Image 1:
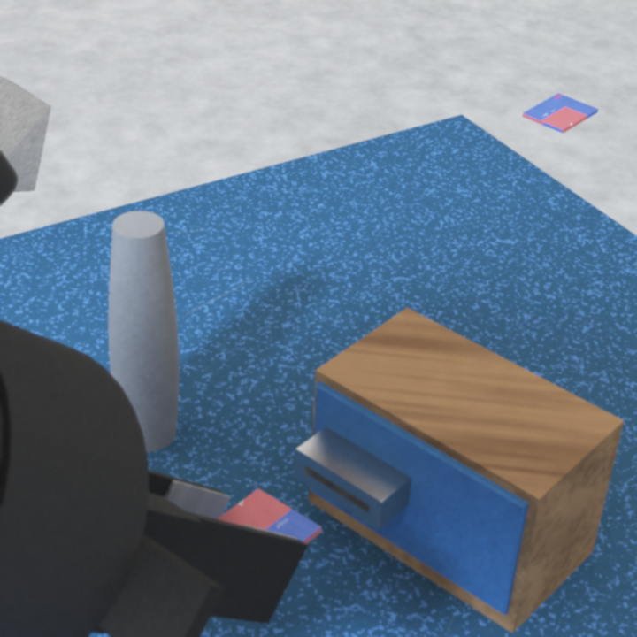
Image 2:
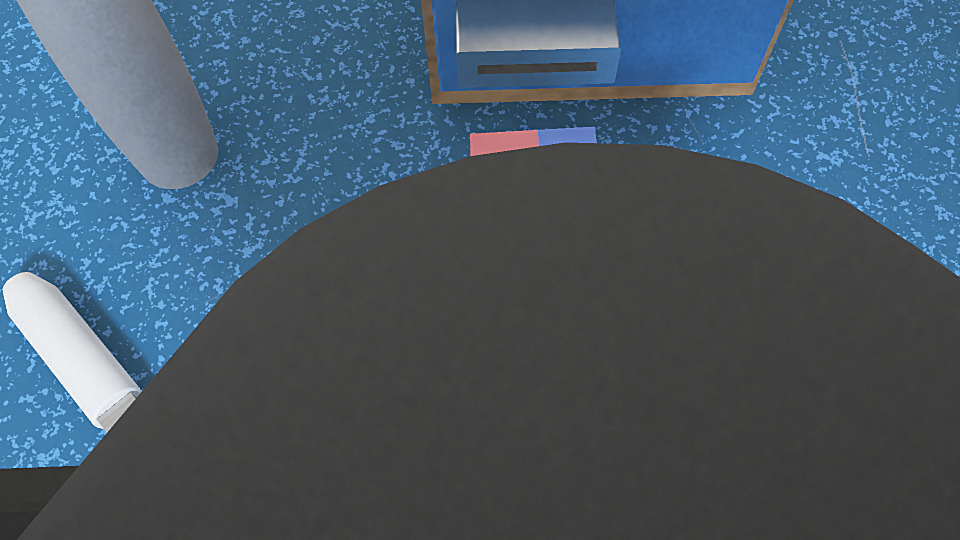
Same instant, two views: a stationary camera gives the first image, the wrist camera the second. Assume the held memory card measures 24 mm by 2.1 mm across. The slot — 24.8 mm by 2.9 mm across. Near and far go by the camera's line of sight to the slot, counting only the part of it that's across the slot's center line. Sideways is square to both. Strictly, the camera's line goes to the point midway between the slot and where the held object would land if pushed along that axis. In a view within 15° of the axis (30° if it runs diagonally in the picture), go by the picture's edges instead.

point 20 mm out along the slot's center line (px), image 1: (290, 524)
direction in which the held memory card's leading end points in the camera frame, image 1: [0.66, -0.42, 0.62]
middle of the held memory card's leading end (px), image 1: (289, 509)
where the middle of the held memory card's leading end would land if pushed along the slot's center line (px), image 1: (331, 477)
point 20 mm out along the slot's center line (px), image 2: (542, 149)
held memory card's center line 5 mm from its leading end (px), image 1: (277, 518)
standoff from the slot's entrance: 0.018 m
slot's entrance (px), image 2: (537, 68)
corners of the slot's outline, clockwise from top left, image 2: (477, 65), (598, 61), (596, 70), (477, 74)
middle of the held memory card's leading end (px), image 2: (532, 132)
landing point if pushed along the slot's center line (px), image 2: (527, 58)
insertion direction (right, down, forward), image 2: [-0.02, -0.90, 0.44]
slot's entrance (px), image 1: (336, 488)
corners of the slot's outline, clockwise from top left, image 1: (305, 465), (369, 505), (368, 513), (304, 472)

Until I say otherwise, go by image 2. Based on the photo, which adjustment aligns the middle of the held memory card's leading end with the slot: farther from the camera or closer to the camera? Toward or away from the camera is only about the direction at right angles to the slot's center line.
farther

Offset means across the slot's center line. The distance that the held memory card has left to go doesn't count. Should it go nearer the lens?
No

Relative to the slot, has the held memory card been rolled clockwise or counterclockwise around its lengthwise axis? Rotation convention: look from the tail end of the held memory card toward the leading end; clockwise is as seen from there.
counterclockwise

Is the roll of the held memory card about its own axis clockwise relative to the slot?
no
